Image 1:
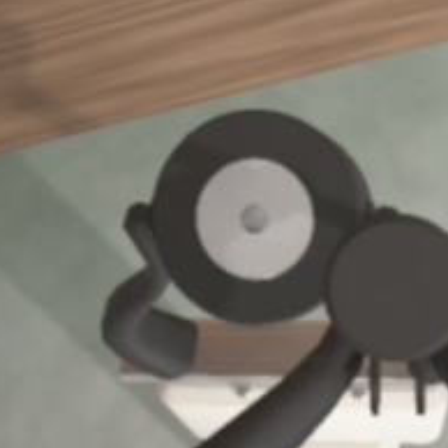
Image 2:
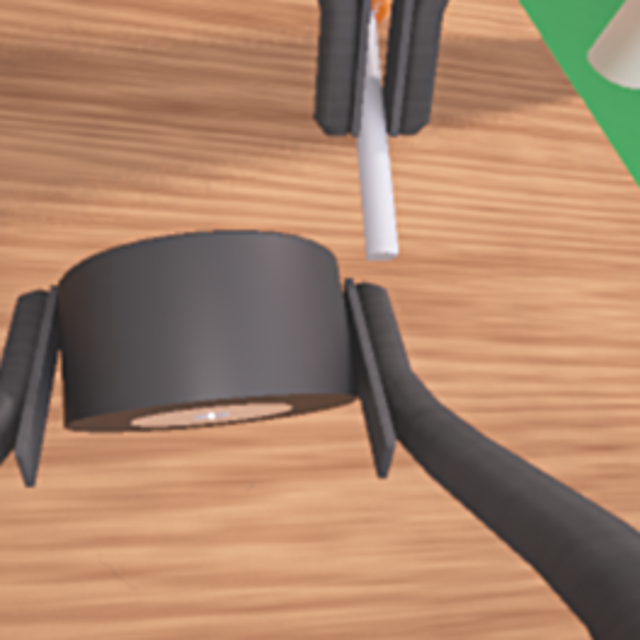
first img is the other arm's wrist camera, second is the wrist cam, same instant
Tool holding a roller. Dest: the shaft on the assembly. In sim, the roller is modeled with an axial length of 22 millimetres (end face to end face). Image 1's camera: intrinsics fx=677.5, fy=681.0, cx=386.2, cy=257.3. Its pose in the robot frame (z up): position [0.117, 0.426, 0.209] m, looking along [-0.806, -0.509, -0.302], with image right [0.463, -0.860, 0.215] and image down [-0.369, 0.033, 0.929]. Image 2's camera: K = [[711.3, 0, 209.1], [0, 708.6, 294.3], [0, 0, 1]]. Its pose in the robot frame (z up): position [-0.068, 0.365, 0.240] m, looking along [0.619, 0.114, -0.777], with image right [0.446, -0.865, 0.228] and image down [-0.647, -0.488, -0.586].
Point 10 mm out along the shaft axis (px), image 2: (387, 320)
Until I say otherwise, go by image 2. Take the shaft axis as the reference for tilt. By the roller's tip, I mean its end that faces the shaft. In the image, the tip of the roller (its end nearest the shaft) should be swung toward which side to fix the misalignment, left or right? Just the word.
right
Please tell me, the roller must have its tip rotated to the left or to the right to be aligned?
To the right.
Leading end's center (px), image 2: (198, 276)
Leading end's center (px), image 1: (254, 219)
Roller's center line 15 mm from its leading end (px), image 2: (207, 372)
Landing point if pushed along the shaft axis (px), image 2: (198, 266)
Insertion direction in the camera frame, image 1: [-0.01, 0.07, -1.00]
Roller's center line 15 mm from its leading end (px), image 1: (273, 218)
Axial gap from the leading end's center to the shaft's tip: 1.6 mm
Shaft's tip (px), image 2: (381, 256)
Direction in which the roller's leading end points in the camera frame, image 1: [-0.09, 0.07, -0.99]
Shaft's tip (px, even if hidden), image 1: (396, 238)
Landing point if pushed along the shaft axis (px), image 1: (252, 219)
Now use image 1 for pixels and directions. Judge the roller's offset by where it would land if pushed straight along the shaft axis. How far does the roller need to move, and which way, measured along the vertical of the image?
3.6 mm toward the bottom
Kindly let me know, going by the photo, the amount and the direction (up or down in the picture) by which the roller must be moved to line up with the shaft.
Down, 3.6 mm
